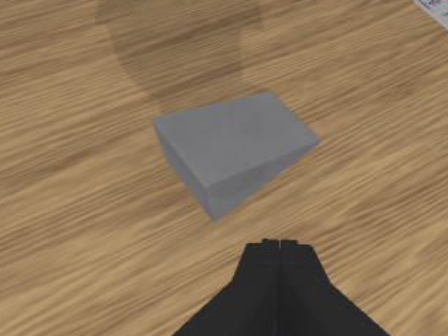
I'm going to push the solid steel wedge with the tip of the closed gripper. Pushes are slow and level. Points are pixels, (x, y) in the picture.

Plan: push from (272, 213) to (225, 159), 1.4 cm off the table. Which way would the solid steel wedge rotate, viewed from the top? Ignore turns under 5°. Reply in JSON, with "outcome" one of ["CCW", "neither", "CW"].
{"outcome": "CW"}
